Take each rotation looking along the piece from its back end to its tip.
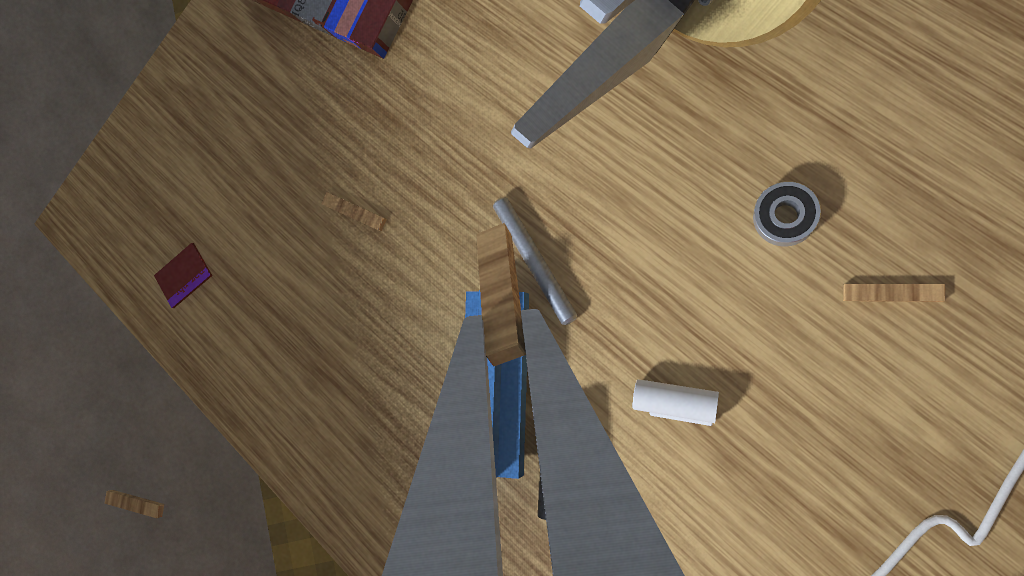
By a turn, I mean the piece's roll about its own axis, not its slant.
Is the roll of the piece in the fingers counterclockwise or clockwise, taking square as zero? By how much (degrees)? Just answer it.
Counterclockwise, 20°
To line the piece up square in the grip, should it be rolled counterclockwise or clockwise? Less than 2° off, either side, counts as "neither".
Clockwise
